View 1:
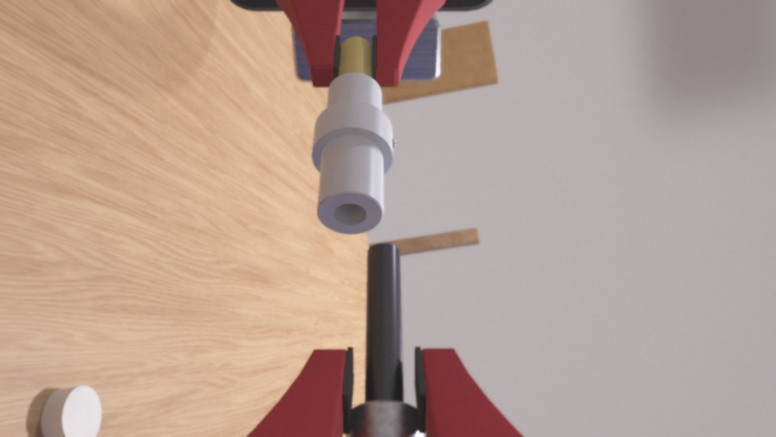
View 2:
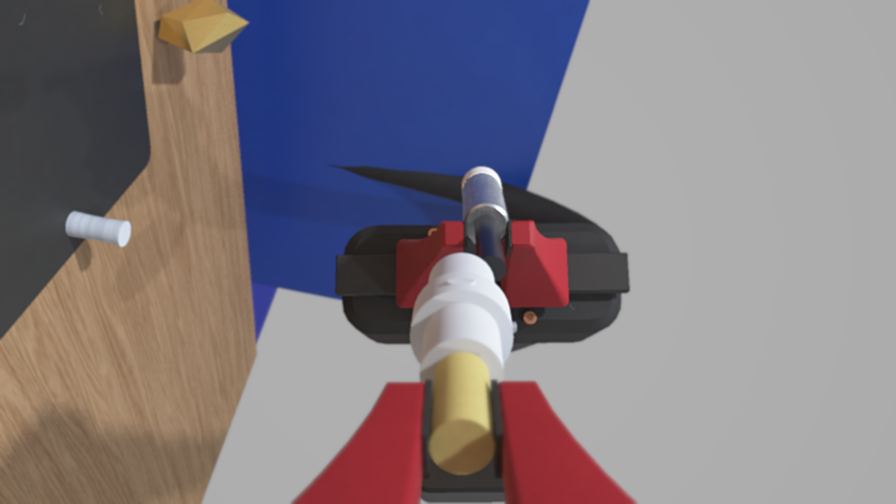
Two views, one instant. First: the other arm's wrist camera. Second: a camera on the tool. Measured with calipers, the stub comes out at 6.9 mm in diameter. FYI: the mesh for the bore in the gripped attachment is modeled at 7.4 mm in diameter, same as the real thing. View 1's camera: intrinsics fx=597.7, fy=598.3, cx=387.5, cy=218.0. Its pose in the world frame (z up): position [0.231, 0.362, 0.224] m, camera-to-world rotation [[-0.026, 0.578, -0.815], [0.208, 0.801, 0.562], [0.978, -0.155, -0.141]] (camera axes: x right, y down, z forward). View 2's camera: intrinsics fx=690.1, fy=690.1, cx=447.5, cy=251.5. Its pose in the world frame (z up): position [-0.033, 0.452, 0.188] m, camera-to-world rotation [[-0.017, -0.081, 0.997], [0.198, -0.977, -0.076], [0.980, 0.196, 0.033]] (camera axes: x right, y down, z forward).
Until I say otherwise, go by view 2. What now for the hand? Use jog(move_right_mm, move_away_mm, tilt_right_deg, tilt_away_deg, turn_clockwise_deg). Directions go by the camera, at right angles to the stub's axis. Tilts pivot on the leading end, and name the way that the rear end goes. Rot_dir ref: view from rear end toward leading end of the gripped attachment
jog(7.3, 1.5, 0, 1, 0)
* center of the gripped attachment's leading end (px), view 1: (350, 214)
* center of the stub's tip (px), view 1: (383, 253)
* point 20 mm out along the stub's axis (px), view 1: (383, 182)
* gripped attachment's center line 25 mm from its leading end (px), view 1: (353, 138)
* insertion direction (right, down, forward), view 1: [0.01, 0.77, -0.63]
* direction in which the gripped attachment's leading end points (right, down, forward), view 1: [0.01, 0.77, -0.64]
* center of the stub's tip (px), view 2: (491, 269)
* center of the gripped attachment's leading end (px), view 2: (461, 283)
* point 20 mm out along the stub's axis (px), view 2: (496, 303)
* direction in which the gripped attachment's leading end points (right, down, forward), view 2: [0.02, -0.33, 0.94]
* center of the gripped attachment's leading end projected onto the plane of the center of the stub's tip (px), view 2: (461, 265)
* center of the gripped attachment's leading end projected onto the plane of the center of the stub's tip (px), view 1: (348, 256)
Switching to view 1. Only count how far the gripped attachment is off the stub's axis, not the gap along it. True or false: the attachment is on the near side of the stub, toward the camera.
False
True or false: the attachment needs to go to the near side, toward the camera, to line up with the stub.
True
